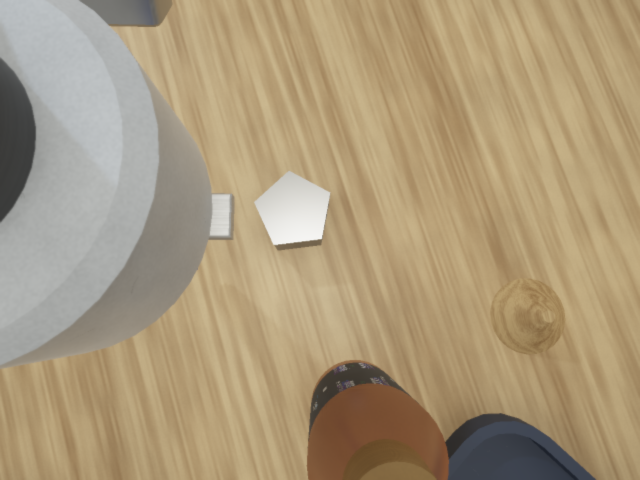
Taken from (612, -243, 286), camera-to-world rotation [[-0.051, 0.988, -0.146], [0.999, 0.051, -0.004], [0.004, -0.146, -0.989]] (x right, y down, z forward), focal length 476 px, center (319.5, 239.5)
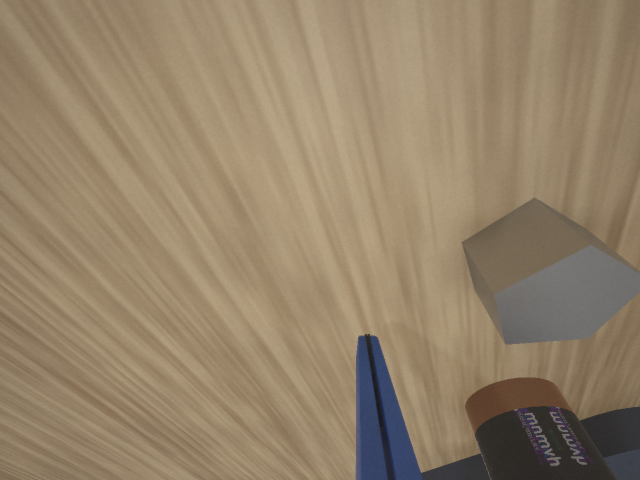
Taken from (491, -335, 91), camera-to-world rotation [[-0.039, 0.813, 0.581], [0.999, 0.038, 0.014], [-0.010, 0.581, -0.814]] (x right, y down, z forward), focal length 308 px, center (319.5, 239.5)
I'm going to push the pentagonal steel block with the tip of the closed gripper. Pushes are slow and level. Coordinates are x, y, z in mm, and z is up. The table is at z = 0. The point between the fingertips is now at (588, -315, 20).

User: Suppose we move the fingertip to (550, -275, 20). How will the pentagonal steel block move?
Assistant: It slides, and turns clockwise by about 25° (seen from above).
